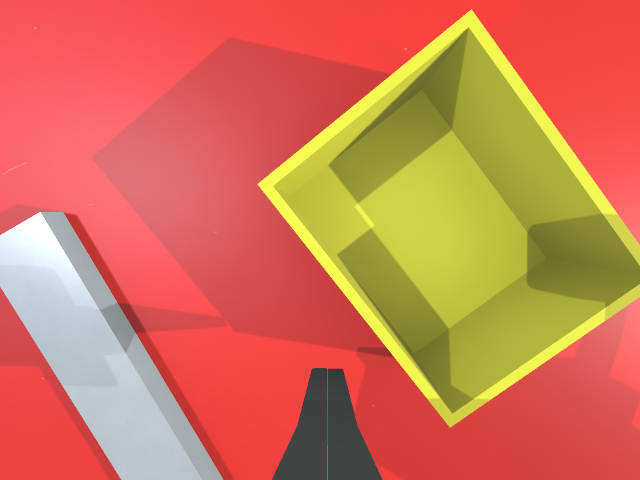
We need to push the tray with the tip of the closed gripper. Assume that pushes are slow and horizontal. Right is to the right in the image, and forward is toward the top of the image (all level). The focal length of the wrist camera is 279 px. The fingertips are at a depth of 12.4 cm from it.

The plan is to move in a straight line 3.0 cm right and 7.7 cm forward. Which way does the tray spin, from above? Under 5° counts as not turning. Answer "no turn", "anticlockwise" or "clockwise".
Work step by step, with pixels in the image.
The push goes from (327, 371) to (398, 197).
In the image, it goes mostly up.
The center of mass is at (428, 228). Projected to the push's height, it's at (439, 229).
The push's line passes left of the center of mass.
Pushing up, left of the center of mass, turns it clockwise.
Answer: clockwise
